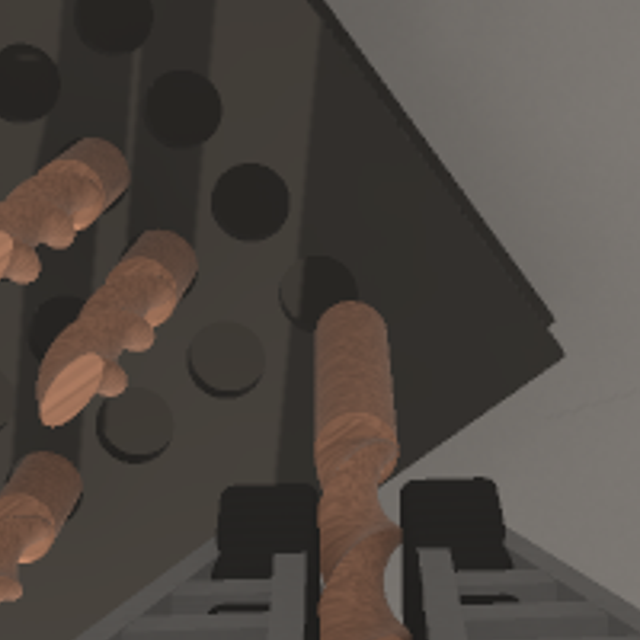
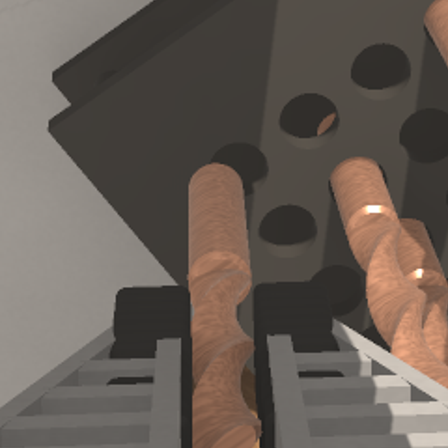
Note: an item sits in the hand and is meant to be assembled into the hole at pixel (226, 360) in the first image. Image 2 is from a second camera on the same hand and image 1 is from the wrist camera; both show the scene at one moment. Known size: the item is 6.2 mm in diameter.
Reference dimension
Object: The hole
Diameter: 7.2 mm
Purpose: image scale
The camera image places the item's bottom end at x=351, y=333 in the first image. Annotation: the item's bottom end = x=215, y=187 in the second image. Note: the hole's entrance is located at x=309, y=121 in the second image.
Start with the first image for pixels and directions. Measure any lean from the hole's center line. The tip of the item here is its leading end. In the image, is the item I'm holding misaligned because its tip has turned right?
No
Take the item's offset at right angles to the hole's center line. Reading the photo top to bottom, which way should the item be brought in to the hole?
Toward the bottom
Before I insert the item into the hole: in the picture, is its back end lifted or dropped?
Dropped
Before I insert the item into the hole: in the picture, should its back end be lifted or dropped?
Lifted
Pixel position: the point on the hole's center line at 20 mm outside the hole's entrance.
x=203, y=413
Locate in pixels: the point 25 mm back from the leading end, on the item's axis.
x=355, y=437
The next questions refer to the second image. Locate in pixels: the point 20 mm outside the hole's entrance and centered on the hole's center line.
x=331, y=194
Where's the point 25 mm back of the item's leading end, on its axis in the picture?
x=219, y=269
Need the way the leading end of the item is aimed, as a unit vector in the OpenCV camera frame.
[-0.04, -0.22, 0.97]
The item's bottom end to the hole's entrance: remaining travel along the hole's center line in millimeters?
8.5 mm
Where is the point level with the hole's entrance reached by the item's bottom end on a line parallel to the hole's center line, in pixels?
x=211, y=156
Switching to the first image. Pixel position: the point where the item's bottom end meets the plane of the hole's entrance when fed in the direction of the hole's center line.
x=354, y=314
